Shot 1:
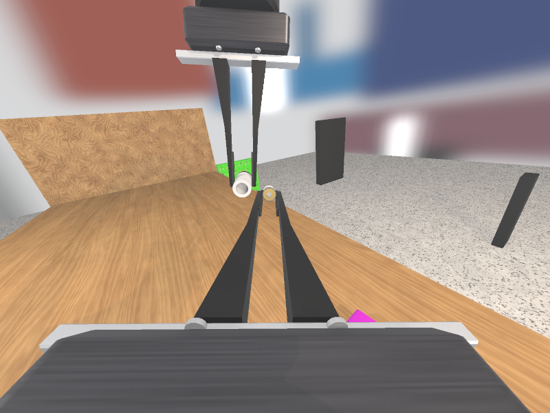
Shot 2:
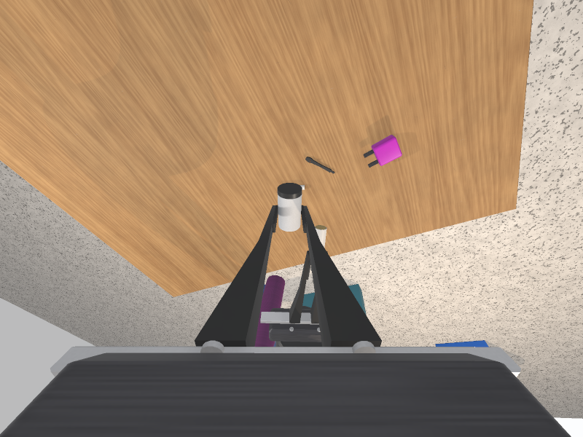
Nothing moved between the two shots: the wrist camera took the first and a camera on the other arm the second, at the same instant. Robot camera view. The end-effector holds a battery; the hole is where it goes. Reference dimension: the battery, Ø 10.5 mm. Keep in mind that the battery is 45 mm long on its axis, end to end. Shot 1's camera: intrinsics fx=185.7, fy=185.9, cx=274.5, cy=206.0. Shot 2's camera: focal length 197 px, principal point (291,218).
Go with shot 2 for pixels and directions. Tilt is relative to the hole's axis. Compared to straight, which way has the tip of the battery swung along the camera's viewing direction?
Away from the camera
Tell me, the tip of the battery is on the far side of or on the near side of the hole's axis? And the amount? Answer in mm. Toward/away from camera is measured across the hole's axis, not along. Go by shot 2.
3.5 mm to the far side
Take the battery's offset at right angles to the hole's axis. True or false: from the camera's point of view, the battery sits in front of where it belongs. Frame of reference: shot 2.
False
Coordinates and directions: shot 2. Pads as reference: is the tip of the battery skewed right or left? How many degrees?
1 degree left
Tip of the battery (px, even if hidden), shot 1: (268,190)
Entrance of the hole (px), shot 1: (241,188)
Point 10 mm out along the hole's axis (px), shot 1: (240,192)
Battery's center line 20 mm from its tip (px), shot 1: (269,192)
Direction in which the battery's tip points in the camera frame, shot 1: [-0.04, -0.15, 0.99]
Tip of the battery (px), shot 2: (320,227)
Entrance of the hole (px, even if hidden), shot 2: (289,224)
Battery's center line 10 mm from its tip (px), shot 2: (319,237)
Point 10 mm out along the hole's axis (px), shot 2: (289,233)
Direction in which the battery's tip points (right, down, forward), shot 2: [0.04, -0.94, -0.35]
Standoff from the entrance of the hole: 3.1 mm
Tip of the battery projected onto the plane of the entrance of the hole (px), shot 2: (321,224)
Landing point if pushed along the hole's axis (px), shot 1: (268,189)
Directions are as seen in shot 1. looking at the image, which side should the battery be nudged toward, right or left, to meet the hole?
left
